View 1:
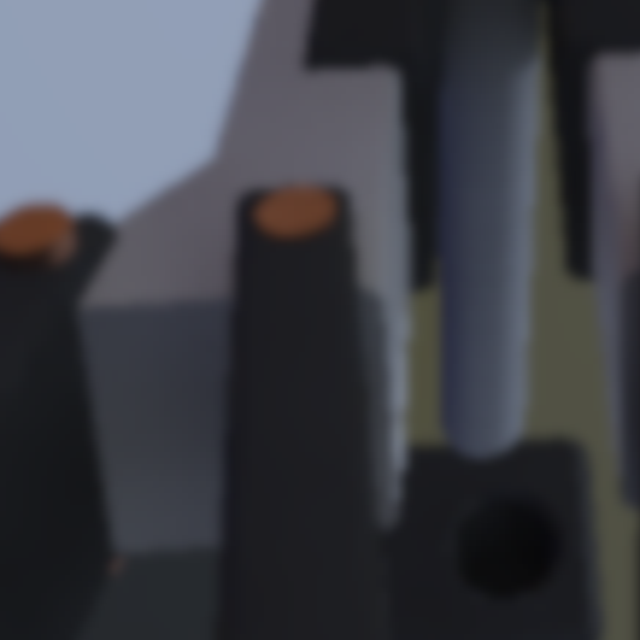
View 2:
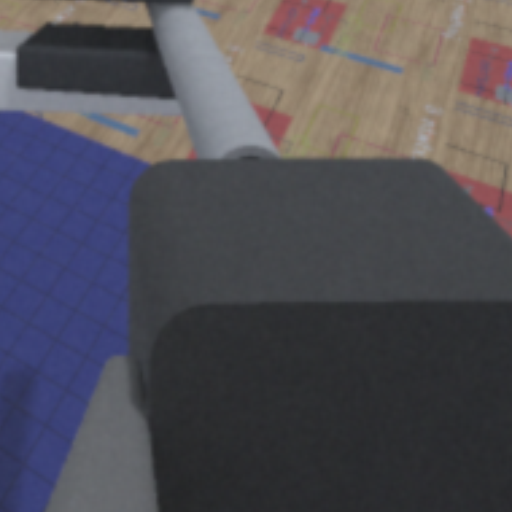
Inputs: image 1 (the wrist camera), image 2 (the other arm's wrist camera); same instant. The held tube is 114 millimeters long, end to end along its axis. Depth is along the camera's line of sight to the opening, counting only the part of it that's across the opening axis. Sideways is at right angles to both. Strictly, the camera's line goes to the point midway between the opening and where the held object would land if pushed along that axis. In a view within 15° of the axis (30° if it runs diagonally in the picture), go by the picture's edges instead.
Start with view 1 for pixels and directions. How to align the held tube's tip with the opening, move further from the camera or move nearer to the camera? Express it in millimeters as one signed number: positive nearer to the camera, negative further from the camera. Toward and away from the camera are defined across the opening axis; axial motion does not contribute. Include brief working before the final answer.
View 1: tip at (482, 418), opening at (504, 543)
View 2: tip at (250, 186), opening at (275, 279)
Let g be the gap along the axis, d the offset away from view 1's camera, and s the offset to the right in view 1
s ≈ -3.0 mm
In view 1 it looks 12.8 mm out along the axis: 0.49 g + 0.87 d + 0.01 s = 12.8
In view 2 it looks 9.2 mm out along the axis: 0.56 g - 0.27 d + 0.78 s = 9.2
Solving: g = 21.8 mm, d = 2.5 mm
=> +2.5

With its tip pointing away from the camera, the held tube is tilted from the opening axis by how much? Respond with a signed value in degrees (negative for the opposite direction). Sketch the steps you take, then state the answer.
Tip at (482, 418)
50 mm back along its center line: (488, 114)
If it were straight, that would be at (488, 114)
The difference has a component of 0.0 px nearer to the camera
At about 7.92 px/mm, that's 0.0 / 7.92 = 0.0 mm
Its back end leans asin(0.0 / 50) = 0° that way
=> 0
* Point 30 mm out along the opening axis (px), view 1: (509, 394)
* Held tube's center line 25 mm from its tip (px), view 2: (211, 100)
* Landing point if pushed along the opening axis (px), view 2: (307, 311)
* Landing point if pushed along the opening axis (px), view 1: (480, 523)
